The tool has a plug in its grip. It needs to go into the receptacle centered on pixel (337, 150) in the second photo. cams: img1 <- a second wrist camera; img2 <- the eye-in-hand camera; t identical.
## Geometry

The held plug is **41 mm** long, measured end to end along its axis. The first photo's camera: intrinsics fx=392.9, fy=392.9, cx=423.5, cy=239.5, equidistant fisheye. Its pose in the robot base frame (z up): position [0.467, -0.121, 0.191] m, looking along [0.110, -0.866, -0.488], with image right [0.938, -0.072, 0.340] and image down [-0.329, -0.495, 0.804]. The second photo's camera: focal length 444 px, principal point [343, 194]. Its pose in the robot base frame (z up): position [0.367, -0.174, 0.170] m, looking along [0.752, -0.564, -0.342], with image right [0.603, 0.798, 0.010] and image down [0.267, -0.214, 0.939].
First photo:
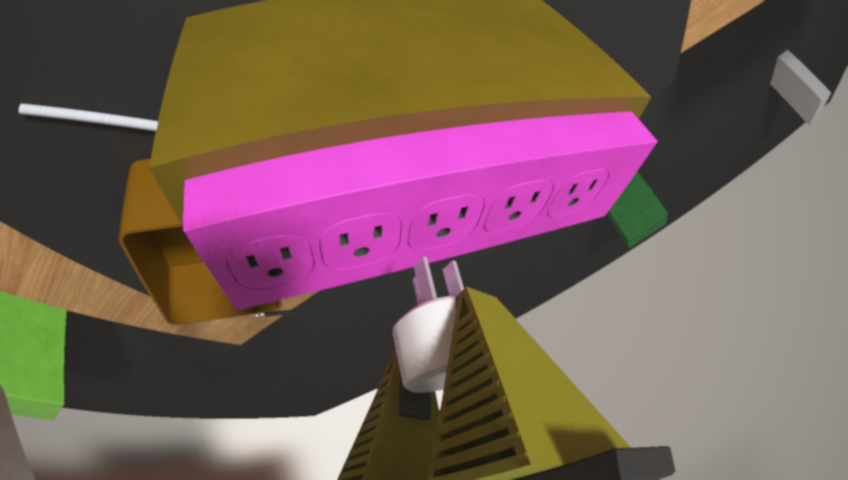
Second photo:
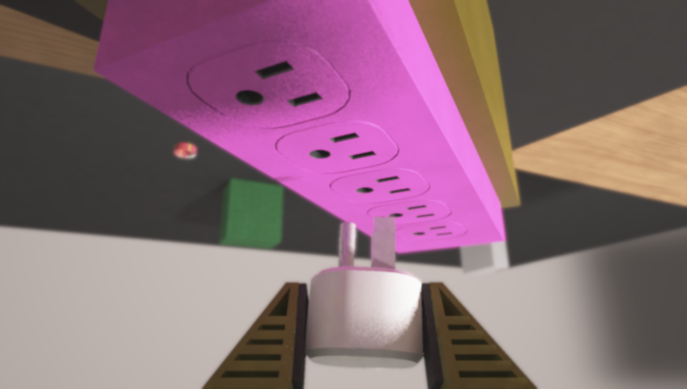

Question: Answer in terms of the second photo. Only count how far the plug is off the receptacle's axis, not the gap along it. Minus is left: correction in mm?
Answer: -8.3 mm

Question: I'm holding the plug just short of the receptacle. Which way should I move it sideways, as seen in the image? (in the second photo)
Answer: Left.

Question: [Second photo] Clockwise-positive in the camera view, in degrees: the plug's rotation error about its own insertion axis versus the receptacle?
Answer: 25.5°

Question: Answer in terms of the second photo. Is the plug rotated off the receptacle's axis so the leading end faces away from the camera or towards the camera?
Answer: Away

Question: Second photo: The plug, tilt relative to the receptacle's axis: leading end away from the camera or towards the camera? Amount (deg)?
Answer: Away, 7.2°

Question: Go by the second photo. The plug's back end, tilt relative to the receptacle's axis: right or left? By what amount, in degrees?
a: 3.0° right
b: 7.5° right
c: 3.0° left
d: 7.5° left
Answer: c

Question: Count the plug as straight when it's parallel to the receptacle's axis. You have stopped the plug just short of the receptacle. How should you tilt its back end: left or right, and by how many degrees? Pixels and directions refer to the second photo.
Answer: Right, 3.0°

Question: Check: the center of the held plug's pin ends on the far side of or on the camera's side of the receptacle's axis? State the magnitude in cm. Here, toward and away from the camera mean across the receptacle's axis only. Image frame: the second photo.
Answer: Far side, 1.80 cm

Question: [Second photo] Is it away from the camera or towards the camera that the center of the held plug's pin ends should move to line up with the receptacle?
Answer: Towards
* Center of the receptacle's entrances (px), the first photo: [361, 243]
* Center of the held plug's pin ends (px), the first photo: [427, 270]
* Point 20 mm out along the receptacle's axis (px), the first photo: [376, 290]
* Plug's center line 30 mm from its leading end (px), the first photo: [446, 347]
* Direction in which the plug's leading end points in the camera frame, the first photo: [-0.21, -0.83, 0.52]
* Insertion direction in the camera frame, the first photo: [-0.34, -0.80, 0.49]
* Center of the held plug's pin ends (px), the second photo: [366, 224]
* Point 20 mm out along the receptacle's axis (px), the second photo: [338, 215]
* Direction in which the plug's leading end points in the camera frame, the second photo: [0.05, -0.89, 0.46]
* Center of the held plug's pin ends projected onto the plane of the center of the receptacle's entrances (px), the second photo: [365, 173]
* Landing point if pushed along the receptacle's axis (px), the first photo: [411, 231]

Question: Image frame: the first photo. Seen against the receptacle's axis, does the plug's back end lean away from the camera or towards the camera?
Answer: Towards

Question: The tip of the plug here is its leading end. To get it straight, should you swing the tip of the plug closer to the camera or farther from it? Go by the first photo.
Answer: closer
